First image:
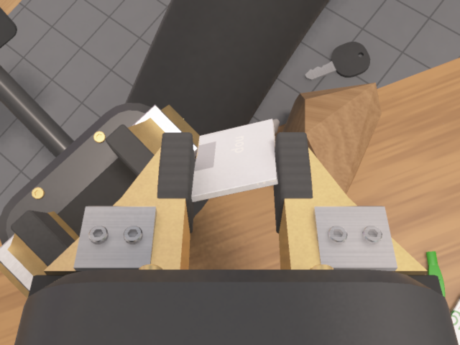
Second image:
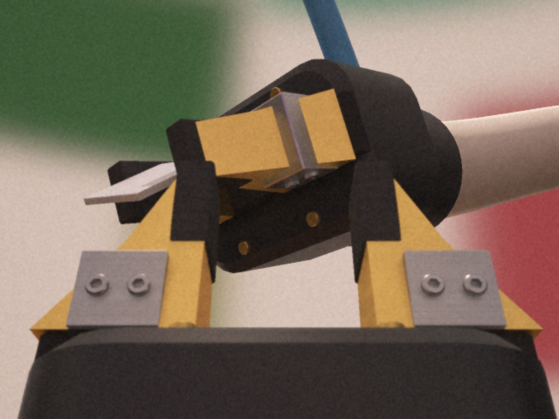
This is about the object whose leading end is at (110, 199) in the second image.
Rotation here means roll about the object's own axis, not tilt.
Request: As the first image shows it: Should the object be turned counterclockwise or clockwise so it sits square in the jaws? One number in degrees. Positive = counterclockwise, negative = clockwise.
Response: -16
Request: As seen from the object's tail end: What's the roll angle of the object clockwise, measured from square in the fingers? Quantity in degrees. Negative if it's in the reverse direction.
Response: -16
